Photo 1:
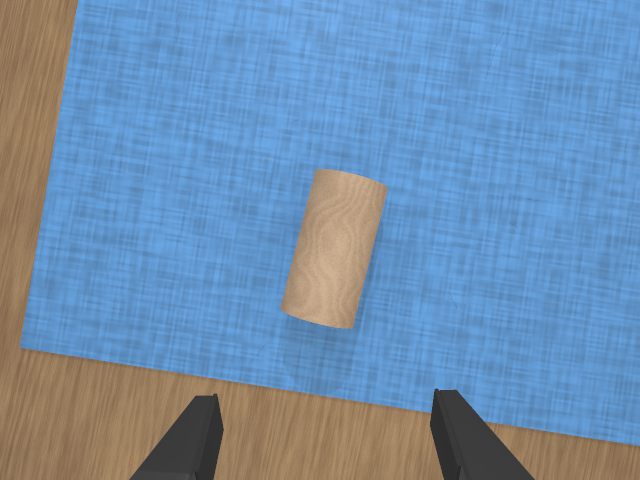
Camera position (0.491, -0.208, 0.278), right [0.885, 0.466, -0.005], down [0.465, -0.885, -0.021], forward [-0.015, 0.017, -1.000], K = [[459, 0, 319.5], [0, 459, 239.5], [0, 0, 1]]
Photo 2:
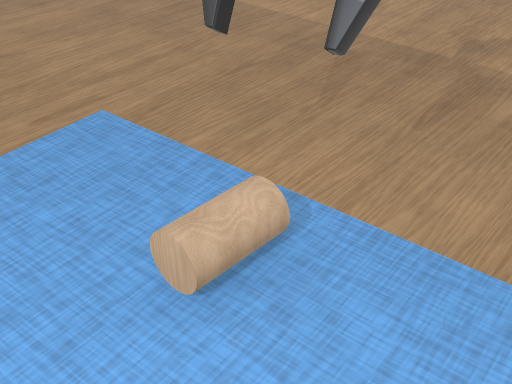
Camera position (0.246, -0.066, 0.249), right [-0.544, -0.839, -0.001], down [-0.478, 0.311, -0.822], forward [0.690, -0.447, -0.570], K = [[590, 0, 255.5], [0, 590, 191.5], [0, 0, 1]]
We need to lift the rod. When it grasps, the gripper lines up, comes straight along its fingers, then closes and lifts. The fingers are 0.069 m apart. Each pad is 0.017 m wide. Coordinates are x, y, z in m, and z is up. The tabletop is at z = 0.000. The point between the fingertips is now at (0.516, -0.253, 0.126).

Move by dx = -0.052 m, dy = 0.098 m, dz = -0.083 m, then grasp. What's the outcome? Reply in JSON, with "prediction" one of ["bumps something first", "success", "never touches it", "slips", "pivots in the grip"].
{"prediction": "never touches it"}

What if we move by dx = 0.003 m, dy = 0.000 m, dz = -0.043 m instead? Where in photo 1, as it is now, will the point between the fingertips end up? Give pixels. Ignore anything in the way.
(330, 376)

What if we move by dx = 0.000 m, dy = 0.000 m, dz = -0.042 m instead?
(325, 374)
